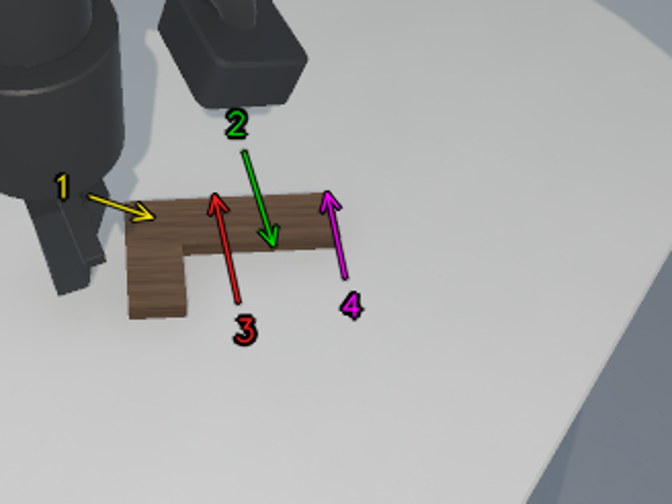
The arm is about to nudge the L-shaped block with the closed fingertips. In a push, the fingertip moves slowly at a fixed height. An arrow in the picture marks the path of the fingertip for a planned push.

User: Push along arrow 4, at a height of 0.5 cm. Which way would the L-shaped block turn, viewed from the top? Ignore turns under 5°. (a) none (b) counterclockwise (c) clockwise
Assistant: b
